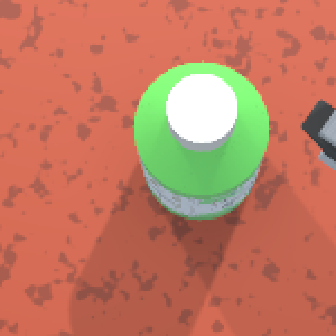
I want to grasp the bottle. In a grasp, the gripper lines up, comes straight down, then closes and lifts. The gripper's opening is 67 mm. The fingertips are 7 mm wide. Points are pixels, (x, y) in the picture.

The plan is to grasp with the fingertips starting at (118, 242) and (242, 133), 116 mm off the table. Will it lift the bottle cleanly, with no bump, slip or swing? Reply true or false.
false
